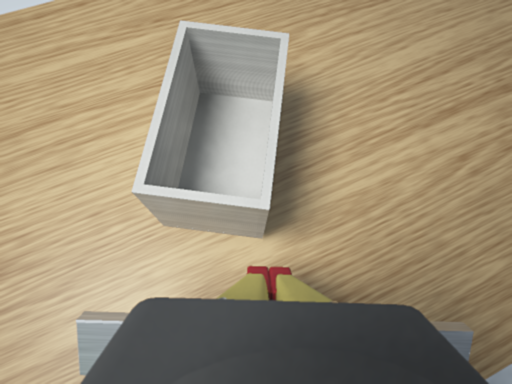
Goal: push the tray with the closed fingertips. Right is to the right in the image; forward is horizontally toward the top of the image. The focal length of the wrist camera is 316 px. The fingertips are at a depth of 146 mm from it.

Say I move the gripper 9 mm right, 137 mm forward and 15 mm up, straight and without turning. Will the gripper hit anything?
Yes.
